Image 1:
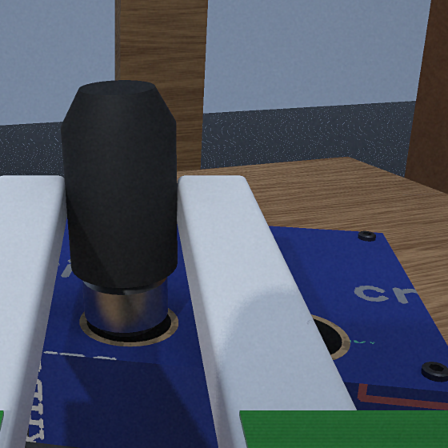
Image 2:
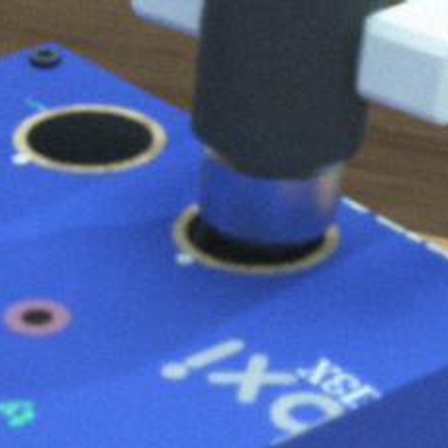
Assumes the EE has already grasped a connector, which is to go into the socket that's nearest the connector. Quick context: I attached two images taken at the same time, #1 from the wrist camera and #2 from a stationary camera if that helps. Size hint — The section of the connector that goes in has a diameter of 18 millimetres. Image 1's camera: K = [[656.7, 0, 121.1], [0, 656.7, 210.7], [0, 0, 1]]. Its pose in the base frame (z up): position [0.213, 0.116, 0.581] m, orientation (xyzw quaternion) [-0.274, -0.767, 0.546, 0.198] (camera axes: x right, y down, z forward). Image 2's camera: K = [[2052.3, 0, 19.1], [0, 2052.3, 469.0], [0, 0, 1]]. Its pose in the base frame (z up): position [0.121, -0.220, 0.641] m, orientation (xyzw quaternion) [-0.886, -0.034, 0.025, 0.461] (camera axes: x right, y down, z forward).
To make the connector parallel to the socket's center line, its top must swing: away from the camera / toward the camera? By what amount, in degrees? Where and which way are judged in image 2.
1° toward

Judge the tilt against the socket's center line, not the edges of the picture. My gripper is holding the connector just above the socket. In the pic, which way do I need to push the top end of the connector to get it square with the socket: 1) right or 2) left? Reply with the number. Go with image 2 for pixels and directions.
2

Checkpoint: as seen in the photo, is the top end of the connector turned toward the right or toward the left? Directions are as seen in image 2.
right

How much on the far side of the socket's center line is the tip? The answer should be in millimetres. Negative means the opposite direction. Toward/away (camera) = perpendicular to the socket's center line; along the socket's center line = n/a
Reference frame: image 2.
0.5

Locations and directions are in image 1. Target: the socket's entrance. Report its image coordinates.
(129, 320)

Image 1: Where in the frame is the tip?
(126, 321)

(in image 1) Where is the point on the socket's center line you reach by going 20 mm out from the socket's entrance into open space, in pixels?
(129, 235)

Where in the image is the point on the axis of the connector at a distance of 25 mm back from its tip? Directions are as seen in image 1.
(122, 213)

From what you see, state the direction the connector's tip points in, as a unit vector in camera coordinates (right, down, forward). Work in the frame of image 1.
[0.04, 0.93, 0.37]

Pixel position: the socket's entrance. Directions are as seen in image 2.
(255, 233)

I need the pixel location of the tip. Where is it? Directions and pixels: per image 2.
(263, 227)

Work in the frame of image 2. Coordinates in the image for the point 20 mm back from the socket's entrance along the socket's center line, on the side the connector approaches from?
(263, 91)

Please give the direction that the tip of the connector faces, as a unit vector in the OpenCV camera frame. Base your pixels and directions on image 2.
[-0.05, 0.82, 0.57]

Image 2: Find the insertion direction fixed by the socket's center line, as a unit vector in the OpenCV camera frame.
[0.01, 0.82, 0.57]

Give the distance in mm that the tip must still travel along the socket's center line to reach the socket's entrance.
0.5 mm

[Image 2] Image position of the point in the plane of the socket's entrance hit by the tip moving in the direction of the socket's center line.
(263, 231)

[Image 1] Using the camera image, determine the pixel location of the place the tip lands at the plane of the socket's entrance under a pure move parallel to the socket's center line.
(126, 323)
